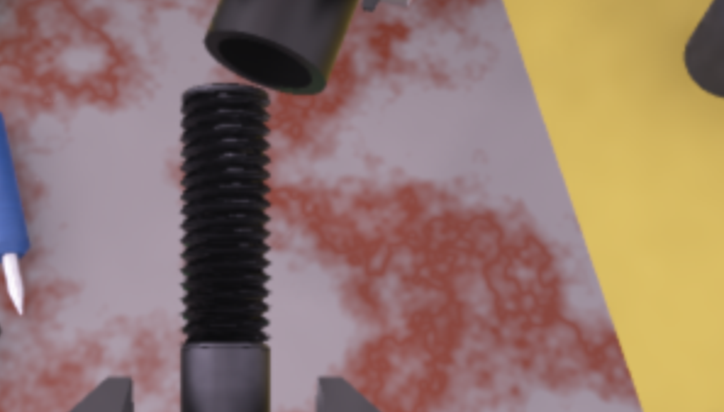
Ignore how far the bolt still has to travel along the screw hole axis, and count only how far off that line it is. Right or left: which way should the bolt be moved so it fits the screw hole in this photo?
right
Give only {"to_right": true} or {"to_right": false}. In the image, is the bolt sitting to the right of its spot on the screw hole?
{"to_right": false}
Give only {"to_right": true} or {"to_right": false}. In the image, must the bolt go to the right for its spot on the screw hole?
{"to_right": true}
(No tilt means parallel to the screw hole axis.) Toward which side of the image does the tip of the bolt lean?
Left
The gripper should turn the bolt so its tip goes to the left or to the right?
So the tip goes to the right.
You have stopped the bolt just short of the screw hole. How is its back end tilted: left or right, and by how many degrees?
Right, 21.1°
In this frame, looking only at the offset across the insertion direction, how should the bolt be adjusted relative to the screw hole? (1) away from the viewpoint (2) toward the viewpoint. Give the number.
2
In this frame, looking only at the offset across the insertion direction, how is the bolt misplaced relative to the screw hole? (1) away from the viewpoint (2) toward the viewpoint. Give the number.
1
